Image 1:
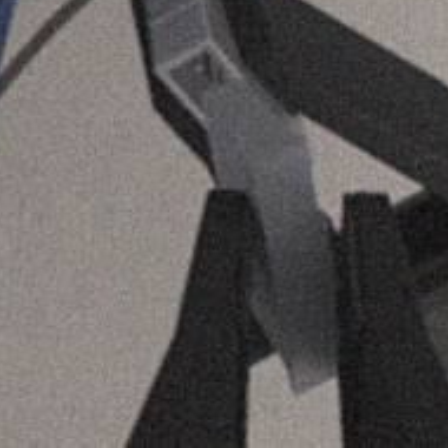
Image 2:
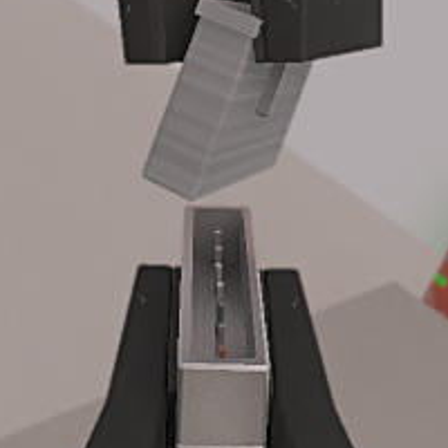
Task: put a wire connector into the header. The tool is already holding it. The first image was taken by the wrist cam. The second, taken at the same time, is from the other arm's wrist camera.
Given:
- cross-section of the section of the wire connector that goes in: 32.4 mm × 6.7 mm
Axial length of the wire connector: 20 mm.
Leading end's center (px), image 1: x=241, y=185
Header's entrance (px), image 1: x=240, y=123
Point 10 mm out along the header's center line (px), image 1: x=251, y=176
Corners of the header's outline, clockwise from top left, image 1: x=165, y=72, x=206, y=49, x=307, y=169, x=270, y=189
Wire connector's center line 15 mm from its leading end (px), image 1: x=283, y=246
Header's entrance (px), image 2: x=220, y=272
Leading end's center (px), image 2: x=215, y=171
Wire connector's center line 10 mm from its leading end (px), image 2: x=243, y=94
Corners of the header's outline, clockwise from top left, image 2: x=193, y=207, x=242, y=209, x=256, y=359, x=190, y=357
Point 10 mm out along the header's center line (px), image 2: x=223, y=195
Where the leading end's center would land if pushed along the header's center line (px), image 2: x=211, y=263
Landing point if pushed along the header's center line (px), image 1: x=228, y=119

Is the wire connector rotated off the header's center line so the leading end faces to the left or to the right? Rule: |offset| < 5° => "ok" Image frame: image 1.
Left

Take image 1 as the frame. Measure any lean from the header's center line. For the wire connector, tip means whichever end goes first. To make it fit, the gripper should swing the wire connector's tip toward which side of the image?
Right

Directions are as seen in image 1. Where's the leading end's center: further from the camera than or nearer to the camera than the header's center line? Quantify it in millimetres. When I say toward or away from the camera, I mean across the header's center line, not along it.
1 mm nearer

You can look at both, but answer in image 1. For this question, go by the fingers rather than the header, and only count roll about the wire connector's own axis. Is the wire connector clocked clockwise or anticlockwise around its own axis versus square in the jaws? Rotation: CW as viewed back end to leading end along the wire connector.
Anticlockwise

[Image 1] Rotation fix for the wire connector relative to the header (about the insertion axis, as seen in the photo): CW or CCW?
CCW

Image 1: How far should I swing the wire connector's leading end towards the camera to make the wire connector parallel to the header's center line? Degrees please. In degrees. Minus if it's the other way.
16

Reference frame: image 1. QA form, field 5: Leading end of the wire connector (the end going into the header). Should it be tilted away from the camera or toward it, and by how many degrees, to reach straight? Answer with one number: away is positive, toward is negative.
-16°

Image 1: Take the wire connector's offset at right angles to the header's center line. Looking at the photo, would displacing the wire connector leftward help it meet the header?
No

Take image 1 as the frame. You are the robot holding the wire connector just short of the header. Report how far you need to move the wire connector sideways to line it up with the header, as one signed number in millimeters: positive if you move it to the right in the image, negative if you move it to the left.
+2 mm

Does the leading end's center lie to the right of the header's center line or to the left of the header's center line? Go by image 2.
Left

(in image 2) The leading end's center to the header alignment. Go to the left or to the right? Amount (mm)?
1 mm right
